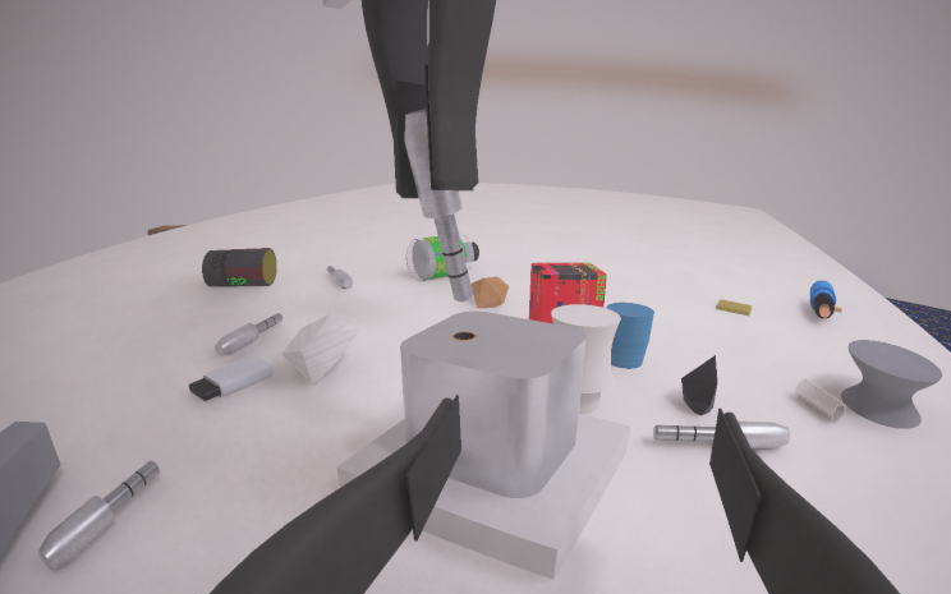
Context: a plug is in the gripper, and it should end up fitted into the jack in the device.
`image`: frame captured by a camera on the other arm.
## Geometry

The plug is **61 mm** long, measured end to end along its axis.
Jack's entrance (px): [464, 336]
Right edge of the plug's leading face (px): [470, 297]
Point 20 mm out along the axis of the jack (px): [464, 276]
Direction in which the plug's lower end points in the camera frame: [0.17, 0.82, 0.55]

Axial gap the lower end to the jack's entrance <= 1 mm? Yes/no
No
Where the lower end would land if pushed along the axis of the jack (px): [464, 334]
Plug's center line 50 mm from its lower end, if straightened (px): [465, 140]

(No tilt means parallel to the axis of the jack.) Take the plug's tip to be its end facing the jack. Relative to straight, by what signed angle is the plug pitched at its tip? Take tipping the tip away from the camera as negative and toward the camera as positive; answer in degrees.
-10°

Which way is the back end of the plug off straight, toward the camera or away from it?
Toward the camera, by 10°.

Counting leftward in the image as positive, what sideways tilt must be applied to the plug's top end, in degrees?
-12°

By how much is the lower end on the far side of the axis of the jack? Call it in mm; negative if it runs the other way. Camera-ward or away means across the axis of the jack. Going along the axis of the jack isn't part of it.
1.3

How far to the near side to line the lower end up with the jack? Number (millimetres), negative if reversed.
1.3
